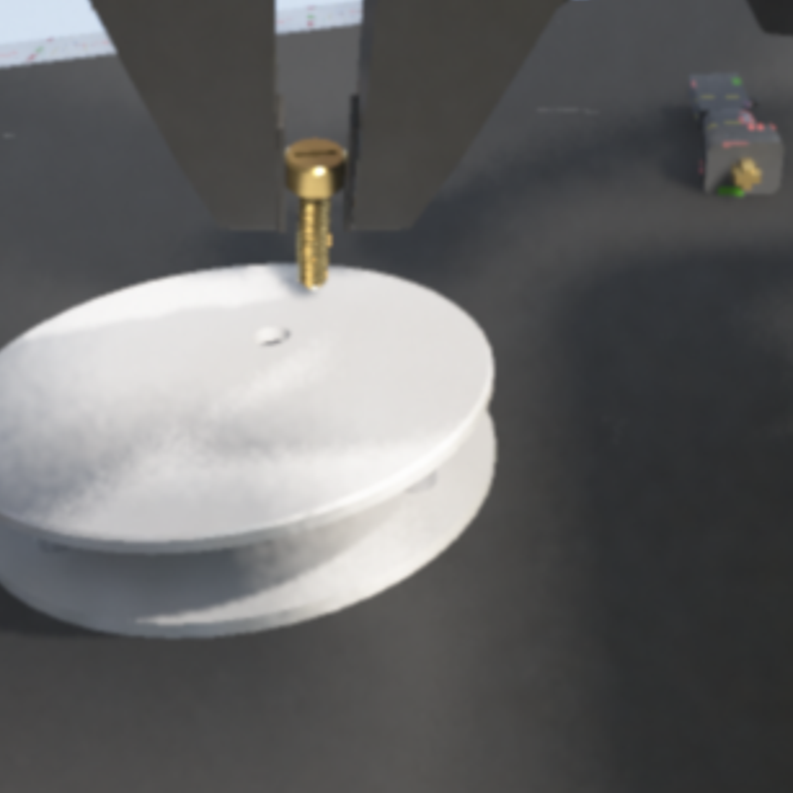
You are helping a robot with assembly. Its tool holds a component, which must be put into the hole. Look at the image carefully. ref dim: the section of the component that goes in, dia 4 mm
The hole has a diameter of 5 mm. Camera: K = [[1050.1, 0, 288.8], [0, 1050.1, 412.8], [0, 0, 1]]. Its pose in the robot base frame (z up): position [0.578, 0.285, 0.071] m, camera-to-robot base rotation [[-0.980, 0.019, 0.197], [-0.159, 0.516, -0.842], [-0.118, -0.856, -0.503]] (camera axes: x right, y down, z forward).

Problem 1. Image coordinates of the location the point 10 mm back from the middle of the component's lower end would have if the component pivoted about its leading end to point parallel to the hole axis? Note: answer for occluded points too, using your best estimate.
(304, 207)

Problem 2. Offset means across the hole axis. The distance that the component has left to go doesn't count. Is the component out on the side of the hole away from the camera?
Yes

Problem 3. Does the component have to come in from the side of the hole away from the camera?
Yes

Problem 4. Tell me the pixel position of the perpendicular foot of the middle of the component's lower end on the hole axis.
(267, 314)

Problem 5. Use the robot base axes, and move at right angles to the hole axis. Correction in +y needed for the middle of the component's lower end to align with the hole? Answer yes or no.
yes

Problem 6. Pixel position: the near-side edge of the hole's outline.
(271, 344)

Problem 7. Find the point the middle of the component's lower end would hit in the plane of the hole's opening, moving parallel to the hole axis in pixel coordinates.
(315, 300)

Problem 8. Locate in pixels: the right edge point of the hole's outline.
(290, 333)

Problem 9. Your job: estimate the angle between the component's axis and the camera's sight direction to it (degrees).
52

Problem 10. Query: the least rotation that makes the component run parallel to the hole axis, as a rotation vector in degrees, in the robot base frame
[13, 9, 0]

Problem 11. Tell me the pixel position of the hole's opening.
(270, 336)

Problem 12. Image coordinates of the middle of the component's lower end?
(313, 279)

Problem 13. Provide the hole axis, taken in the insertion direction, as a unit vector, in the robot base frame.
[0.00, 0.00, -1.00]

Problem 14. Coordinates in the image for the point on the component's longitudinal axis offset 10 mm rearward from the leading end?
(314, 216)

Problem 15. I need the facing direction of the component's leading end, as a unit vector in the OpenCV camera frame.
[0.00, 0.71, 0.71]

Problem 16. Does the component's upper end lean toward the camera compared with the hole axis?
yes

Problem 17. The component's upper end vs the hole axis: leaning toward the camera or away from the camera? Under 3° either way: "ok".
toward

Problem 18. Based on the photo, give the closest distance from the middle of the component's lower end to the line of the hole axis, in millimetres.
11.0
